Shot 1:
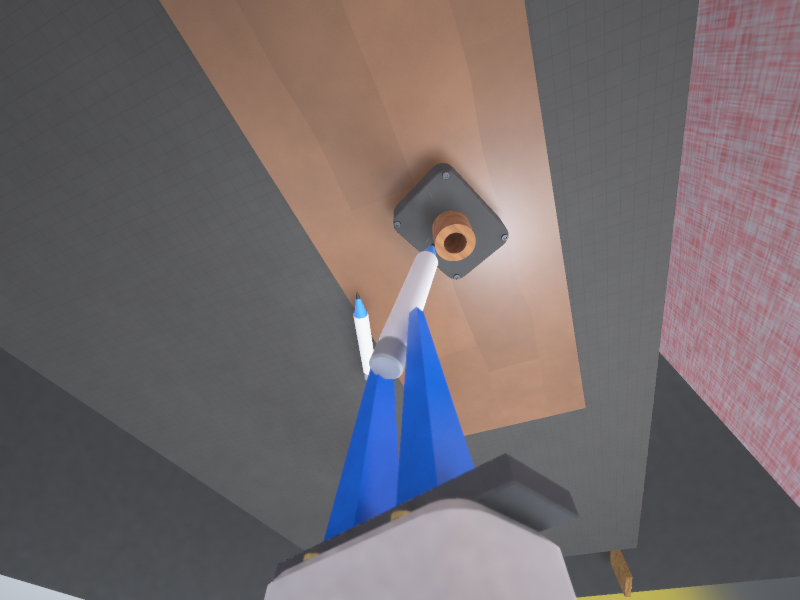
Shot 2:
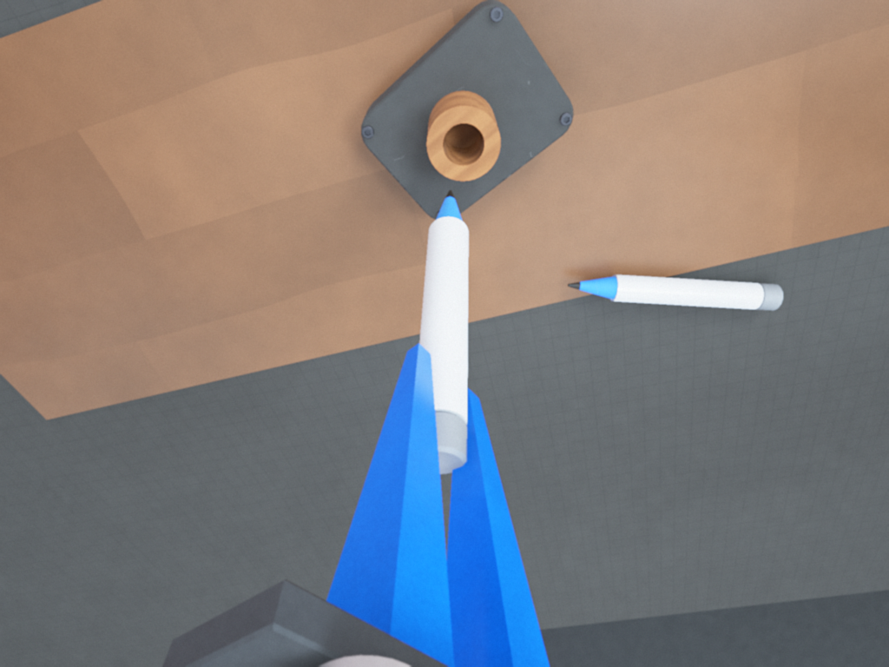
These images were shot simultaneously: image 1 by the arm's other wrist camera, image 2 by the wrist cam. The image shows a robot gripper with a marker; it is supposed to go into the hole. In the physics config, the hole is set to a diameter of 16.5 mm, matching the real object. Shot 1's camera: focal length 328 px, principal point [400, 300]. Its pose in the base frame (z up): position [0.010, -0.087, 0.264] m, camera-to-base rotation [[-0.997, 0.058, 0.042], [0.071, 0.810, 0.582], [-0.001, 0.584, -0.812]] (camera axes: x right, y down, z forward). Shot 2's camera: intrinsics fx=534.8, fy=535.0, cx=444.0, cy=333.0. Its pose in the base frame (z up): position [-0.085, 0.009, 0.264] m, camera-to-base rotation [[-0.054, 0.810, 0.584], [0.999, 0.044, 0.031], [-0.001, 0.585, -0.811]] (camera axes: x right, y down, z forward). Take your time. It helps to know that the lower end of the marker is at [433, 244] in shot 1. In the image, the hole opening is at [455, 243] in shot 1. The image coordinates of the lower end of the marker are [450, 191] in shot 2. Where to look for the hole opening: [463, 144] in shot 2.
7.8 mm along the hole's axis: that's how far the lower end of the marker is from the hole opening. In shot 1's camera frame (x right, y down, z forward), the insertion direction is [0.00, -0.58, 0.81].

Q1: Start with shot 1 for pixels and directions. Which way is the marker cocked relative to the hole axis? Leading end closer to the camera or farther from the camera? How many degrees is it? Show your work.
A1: Leading end at [433, 244]
50 mm back along its center line: [418, 281]
If it were straight, that would be at [440, 283]
The difference has a component of 5.4 px closer to the camera
At about 1.47 px/mm, that's 5.4 / 1.47 = 3.7 mm
Its tail end leans asin(3.7 / 50) = 4° that way, so its leading end points farther from the camera
So: Farther, 4°

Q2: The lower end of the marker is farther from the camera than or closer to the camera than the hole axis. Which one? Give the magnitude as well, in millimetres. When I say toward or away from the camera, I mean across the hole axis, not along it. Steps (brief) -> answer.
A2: Shot 1: leading end at [433, 244], hole at [455, 243]
Shot 2: leading end at [450, 191], hole at [463, 144]
Let g be the gap along the axis, d the offset away from shot 1's camera, and s the offset to the right in shot 1
s ≈ -15.1 mm
In shot 1 it looks -4.3 mm out along the axis: 0.46 g + 0.89 d + 0.06 s = -4.3
In shot 2 it looks -7.1 mm across the axis (right is positive): 1.0 d - 0.05 s = -7.1
Solving: g = 7.8 mm, d = -7.9 mm
So: Closer, 7.9 mm

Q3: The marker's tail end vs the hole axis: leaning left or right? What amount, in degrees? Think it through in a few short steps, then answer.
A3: Leading end at [433, 244]
50 mm back along its center line: [418, 281]
If it were straight, that would be at [440, 283]
The difference has a component of 20.5 px left
At about 1.75 px/mm, that's 20.5 / 1.75 = 11.7 mm
Its tail end leans asin(11.7 / 50) = 14° that way, so its leading end points right
So: Left, 14°
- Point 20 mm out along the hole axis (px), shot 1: [459, 256]
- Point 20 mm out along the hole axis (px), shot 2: [465, 161]
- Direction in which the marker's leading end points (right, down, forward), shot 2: [0.03, -0.76, 0.64]
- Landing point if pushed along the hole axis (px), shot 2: [450, 184]
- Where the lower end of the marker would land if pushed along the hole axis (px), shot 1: [432, 239]
